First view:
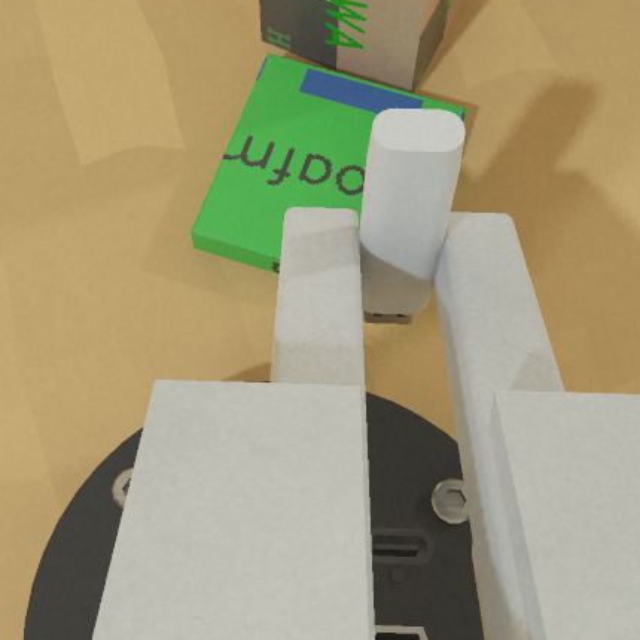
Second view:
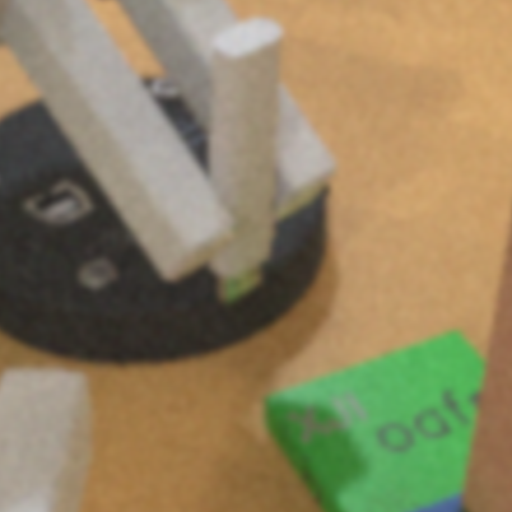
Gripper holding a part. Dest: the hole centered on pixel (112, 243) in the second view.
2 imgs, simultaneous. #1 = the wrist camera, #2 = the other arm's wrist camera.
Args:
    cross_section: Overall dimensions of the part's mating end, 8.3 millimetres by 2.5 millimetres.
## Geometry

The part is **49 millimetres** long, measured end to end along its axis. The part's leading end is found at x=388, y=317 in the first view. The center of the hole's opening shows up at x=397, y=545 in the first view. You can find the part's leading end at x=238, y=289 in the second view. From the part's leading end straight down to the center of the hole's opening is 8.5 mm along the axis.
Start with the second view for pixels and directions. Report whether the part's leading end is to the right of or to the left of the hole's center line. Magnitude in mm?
22 mm right
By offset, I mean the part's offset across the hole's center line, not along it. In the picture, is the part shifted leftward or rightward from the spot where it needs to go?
It's shifted rightward.
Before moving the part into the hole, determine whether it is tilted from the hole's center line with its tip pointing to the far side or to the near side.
far side
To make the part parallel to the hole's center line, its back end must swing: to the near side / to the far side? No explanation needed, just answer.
far side
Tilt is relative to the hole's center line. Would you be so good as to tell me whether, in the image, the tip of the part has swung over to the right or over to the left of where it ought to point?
It has swung 2.2° over to the left.
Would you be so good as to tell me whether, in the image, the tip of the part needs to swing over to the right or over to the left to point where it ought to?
It needs to swing 2.2° over to the right.
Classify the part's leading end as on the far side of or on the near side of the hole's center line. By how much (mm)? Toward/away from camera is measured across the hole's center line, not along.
25 mm to the near side
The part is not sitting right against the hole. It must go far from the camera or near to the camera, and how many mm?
Far from the camera, by 25 mm.
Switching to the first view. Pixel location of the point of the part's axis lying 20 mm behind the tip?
x=398, y=253
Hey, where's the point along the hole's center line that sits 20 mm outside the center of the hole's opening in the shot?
x=409, y=516
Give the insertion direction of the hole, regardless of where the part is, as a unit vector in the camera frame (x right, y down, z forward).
[-0.01, 0.42, 0.91]
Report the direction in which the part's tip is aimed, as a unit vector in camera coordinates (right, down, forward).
[-0.01, 0.47, 0.88]
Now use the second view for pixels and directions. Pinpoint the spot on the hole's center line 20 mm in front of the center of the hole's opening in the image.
x=102, y=153
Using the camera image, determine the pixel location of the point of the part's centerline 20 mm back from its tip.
x=242, y=196
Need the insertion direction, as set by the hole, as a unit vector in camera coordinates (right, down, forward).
[0.02, 0.66, 0.75]
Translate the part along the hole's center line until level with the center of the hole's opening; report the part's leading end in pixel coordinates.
x=239, y=326
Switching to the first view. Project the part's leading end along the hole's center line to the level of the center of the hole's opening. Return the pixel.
x=384, y=337
